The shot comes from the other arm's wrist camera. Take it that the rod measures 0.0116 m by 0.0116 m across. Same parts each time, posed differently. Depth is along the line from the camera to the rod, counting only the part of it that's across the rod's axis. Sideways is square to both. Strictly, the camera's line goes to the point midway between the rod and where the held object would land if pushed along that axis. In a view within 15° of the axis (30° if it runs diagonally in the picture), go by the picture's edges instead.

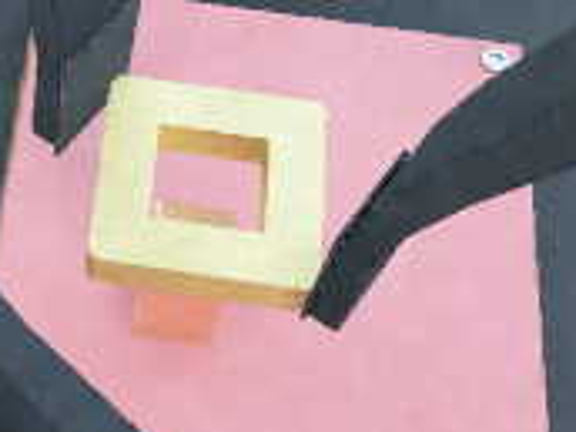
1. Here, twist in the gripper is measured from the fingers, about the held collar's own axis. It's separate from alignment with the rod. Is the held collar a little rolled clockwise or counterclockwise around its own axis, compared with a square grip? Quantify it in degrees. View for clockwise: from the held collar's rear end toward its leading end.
counterclockwise, 29°

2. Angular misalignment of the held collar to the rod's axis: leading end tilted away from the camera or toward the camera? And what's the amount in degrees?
0°

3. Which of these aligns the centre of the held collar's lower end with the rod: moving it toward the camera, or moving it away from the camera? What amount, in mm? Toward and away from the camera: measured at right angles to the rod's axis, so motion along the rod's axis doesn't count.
toward, 1.6 mm
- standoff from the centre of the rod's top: 7.2 mm

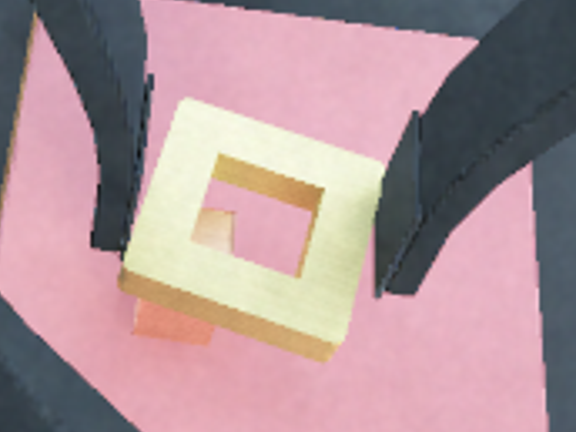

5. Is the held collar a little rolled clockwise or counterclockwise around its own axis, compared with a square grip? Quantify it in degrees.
clockwise, 11°
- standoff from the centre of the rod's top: 3.4 mm

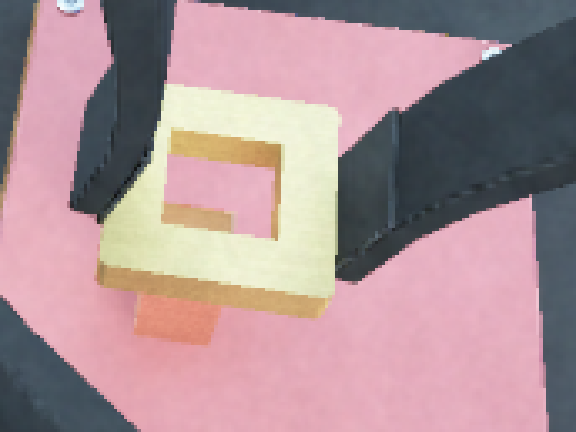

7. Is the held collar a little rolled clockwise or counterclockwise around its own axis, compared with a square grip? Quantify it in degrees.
clockwise, 1°

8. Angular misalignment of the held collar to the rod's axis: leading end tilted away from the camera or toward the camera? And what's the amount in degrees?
0°
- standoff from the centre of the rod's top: 8.7 mm

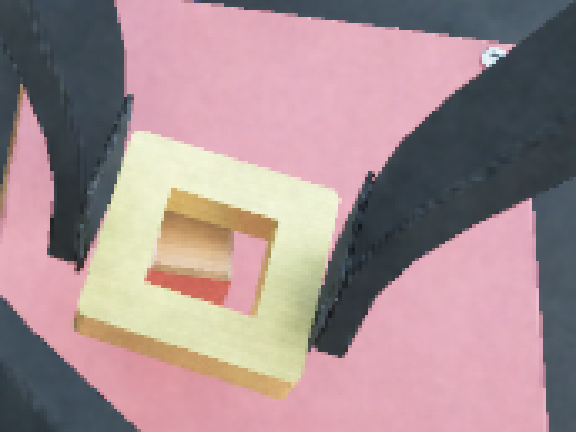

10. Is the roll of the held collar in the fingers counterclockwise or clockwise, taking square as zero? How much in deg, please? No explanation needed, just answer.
counterclockwise, 4°

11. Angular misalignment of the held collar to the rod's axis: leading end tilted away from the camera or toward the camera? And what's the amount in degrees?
away, 2°

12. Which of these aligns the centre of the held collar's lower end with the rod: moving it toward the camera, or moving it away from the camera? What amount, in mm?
away, 5.8 mm
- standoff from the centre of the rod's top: 1.7 mm

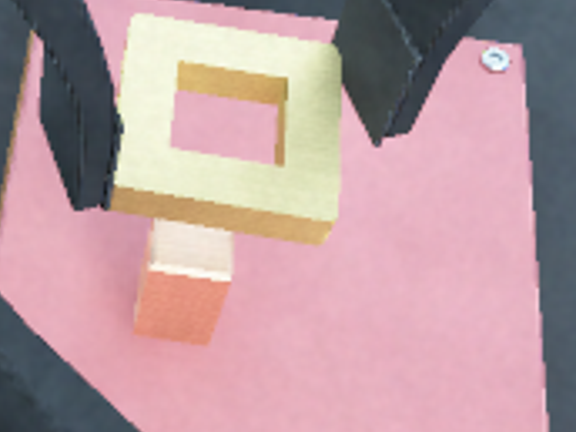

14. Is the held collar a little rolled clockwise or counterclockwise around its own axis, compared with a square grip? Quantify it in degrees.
clockwise, 25°

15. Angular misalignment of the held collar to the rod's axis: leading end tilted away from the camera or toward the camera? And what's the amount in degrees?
toward, 2°

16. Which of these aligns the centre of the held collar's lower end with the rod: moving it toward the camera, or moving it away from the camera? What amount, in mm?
toward, 9.9 mm
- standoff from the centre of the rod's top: 10.9 mm
